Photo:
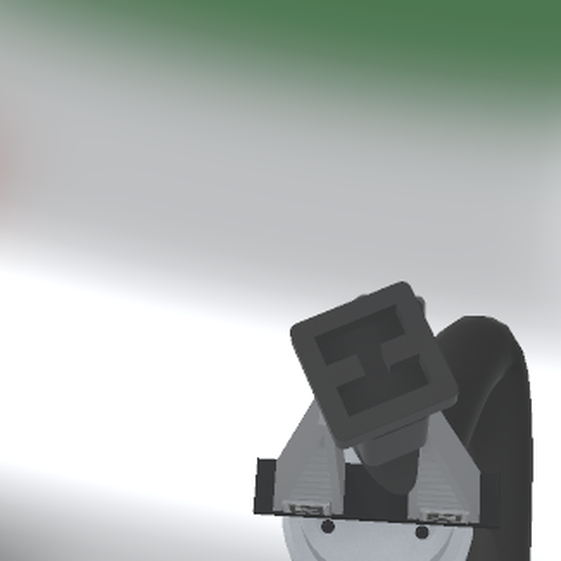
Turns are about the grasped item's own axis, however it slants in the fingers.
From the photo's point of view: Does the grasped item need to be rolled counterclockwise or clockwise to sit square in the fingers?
clockwise

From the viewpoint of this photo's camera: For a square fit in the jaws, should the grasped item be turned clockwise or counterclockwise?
clockwise

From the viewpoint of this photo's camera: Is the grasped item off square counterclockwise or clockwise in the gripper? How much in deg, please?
26.1° counterclockwise
